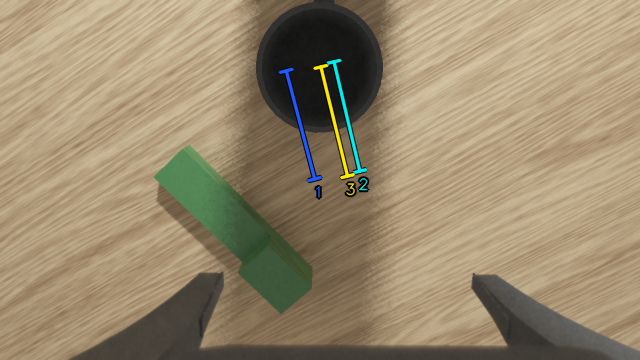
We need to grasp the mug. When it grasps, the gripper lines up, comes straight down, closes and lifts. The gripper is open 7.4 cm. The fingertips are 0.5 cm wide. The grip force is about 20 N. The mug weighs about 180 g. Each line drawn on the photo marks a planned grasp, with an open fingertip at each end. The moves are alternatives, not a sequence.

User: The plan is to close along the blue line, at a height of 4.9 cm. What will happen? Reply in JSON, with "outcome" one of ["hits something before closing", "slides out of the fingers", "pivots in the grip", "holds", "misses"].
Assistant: {"outcome": "holds"}

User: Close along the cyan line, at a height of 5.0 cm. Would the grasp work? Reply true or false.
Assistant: true

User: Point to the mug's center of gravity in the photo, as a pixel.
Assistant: (319, 59)
